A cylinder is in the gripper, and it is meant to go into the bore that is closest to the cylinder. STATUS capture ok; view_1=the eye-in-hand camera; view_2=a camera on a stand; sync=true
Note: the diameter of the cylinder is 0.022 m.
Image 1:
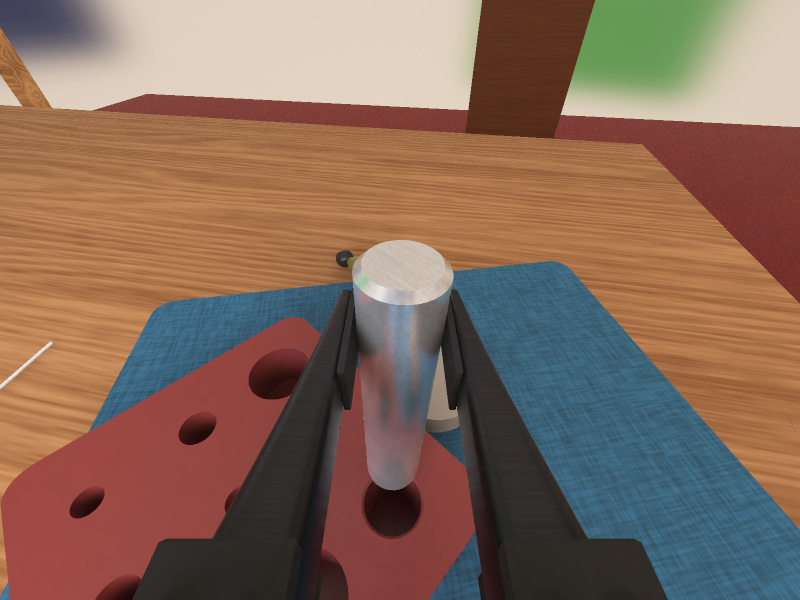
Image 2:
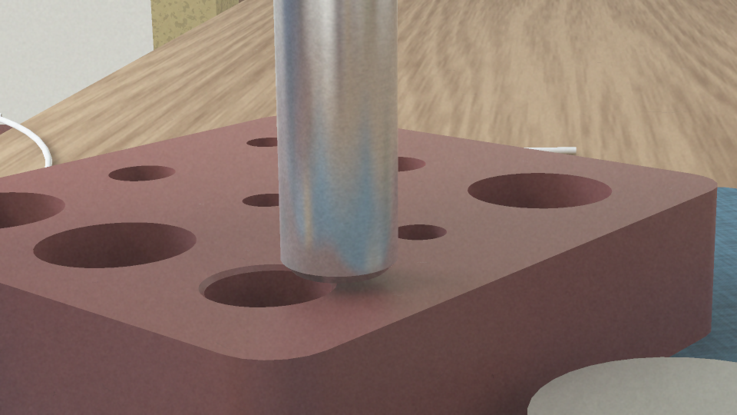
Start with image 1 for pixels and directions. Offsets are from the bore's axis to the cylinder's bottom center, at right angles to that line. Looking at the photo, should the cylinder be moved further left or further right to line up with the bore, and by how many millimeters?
Further left, 0.8 mm

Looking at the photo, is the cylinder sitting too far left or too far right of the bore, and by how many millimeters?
Too far right, 0.8 mm

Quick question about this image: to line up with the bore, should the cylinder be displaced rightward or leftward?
It should be displaced leftward.

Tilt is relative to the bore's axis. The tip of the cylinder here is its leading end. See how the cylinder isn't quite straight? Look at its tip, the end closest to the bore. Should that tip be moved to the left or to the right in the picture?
Right

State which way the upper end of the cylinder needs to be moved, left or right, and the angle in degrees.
Left, 2 degrees

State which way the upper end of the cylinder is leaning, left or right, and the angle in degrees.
Right, 2 degrees

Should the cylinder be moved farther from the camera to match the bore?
No
